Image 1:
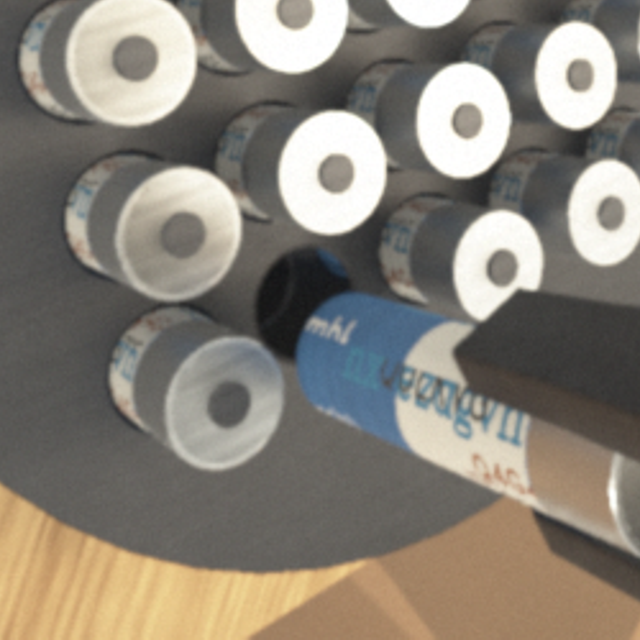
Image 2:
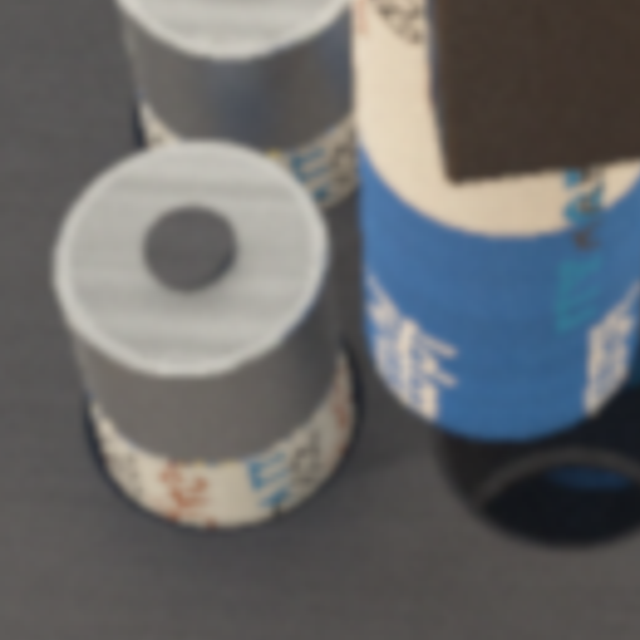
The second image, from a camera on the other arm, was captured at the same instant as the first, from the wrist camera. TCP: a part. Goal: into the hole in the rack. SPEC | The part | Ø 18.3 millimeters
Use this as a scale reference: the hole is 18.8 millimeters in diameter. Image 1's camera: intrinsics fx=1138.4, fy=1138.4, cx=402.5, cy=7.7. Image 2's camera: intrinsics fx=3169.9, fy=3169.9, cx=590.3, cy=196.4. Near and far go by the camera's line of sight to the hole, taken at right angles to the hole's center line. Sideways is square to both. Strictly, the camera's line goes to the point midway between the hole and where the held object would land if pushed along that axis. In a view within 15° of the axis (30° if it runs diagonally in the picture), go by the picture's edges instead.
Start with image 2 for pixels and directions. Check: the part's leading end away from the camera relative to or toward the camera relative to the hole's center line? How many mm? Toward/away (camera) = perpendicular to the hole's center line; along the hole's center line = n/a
Toward, 2 mm
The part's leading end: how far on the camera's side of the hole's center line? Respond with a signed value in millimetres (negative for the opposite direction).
2
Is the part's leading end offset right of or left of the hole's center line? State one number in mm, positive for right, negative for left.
-4
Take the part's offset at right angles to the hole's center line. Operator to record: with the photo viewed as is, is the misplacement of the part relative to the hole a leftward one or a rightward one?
Leftward
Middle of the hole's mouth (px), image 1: [307, 304]
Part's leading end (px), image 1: [347, 353]
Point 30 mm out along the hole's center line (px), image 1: [404, 341]
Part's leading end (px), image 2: [502, 320]
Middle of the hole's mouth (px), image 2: [571, 423]
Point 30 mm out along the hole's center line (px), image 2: [566, 207]
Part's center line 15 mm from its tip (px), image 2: [506, 203]
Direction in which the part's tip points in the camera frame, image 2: [-0.04, 0.53, 0.85]
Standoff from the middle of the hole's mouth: 19 mm
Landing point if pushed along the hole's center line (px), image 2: [510, 450]
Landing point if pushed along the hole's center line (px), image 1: [289, 327]
